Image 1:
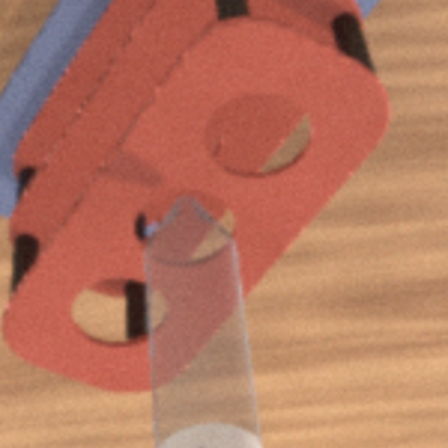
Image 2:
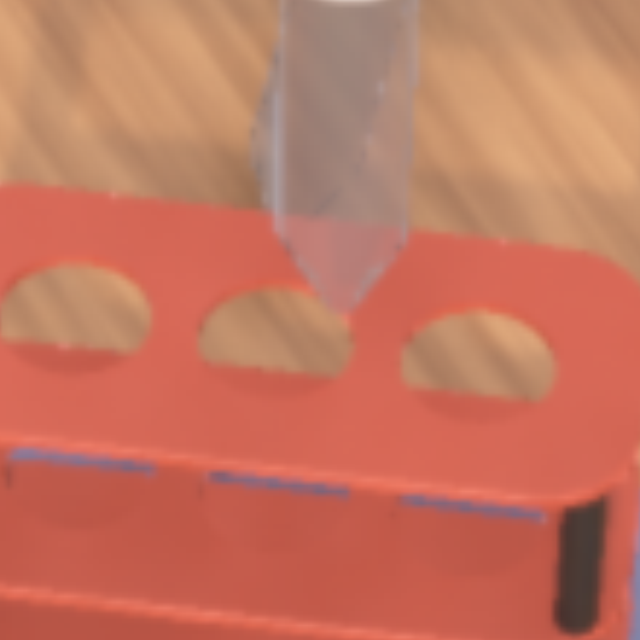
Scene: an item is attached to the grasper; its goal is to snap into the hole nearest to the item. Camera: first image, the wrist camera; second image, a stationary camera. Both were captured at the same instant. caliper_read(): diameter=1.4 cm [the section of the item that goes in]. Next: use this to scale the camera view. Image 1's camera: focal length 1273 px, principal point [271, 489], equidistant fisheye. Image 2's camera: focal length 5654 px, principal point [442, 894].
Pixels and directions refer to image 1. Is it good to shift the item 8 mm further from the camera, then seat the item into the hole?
Yes. It's already straight, so go ahead.
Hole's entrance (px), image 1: [184, 229]
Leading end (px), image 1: [186, 203]
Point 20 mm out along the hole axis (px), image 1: [191, 311]
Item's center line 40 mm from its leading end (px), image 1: [202, 383]
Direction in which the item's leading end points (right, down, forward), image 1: [-0.10, -0.78, 0.62]
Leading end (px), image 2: [341, 301]
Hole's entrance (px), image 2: [275, 338]
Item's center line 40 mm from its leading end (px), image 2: [347, 43]
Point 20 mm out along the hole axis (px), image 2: [277, 213]
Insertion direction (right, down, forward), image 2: [-0.03, 0.57, 0.82]
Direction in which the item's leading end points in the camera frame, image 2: [-0.03, 0.57, 0.82]
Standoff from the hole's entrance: 3 mm
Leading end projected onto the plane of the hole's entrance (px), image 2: [340, 318]
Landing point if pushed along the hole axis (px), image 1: [185, 193]
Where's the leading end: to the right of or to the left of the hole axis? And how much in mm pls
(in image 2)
Right, 7 mm
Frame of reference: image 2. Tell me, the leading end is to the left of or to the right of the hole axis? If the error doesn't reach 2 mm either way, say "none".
Right
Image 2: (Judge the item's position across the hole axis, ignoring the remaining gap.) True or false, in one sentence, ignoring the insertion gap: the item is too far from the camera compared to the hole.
True, it is too far from the camera.
